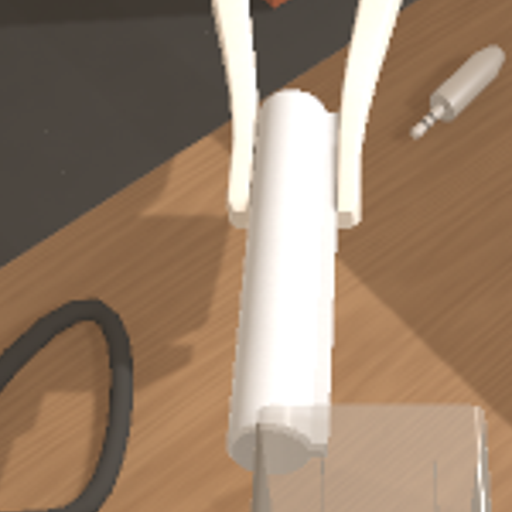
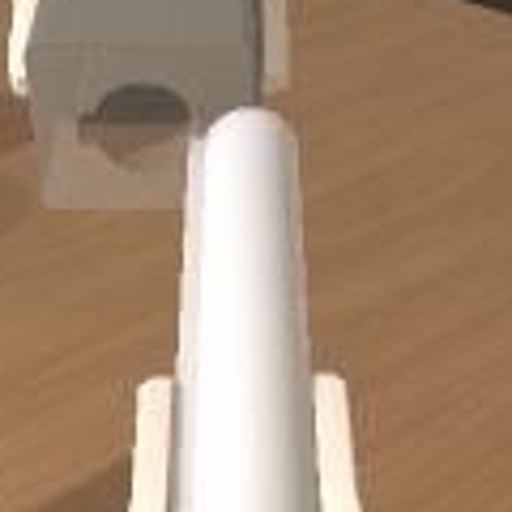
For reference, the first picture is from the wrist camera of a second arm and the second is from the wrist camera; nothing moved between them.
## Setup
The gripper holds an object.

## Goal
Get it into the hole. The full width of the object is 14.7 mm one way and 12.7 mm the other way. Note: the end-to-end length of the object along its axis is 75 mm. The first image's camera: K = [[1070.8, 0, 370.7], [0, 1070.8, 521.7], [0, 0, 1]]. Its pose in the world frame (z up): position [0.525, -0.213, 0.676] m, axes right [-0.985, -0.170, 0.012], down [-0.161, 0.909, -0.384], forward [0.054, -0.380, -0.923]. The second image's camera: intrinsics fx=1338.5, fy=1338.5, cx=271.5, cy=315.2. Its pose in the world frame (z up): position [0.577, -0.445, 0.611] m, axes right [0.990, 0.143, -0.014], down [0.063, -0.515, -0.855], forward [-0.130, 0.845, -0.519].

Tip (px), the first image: (269, 453)
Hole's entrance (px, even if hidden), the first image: (371, 460)
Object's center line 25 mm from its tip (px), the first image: (279, 323)
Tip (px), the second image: (250, 144)
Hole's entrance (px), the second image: (143, 128)
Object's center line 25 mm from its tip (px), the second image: (252, 256)
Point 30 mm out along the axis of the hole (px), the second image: (131, 258)
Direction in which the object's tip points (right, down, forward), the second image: [-0.02, -0.65, 0.76]
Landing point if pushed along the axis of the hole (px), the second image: (250, 136)
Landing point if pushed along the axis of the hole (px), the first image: (269, 466)
